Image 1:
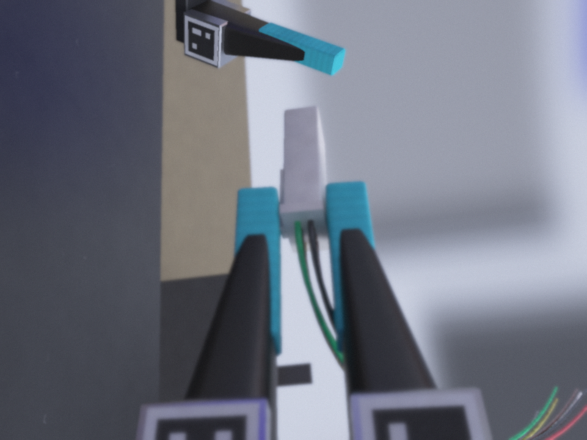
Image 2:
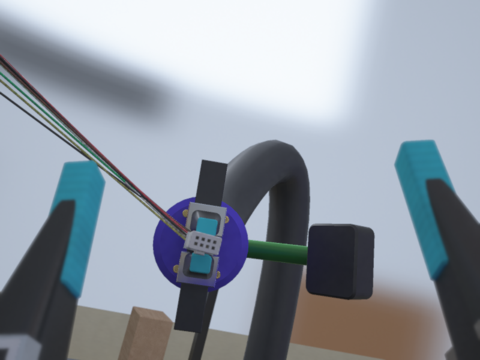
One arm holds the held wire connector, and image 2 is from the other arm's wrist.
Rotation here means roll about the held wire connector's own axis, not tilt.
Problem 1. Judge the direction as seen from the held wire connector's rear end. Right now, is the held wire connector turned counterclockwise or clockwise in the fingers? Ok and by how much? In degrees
Counterclockwise, 6°
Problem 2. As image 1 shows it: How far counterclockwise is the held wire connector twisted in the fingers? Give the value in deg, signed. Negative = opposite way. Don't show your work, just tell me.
6
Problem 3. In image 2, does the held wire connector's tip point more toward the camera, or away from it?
Toward
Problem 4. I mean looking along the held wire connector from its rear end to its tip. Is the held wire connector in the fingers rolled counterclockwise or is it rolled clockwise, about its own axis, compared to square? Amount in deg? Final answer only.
Counterclockwise, 6°
